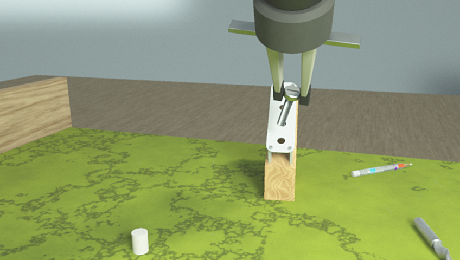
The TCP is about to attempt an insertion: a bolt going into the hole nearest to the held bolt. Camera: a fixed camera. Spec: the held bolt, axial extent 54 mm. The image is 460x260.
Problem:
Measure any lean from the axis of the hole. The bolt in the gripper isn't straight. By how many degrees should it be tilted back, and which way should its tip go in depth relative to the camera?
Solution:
5.1°, tip away from the camera

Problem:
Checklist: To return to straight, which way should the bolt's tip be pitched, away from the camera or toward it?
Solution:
The tip should be pitched 5.1° away from the camera.

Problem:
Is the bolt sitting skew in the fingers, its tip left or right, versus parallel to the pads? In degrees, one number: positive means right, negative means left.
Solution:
-12.6

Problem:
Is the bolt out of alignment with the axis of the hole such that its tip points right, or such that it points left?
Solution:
Left

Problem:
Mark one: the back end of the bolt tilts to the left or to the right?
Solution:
right
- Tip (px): (280, 123)
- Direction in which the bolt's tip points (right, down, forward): [-0.15, 0.65, 0.75]
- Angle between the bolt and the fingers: 15.1 degrees
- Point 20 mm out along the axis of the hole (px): (281, 131)
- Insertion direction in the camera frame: [0.10, 0.60, 0.80]
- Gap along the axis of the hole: 35 mm
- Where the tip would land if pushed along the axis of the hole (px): (281, 141)
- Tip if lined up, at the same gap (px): (280, 123)
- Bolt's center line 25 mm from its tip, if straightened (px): (280, 110)
